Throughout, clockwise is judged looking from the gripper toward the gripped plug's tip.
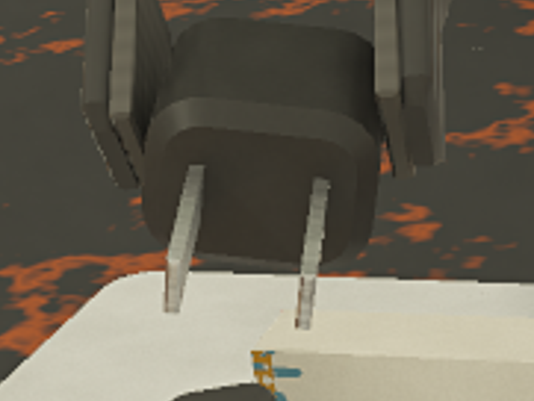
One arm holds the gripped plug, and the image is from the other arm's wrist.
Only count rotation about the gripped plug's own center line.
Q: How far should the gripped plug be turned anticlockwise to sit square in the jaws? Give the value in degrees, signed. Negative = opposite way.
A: -12
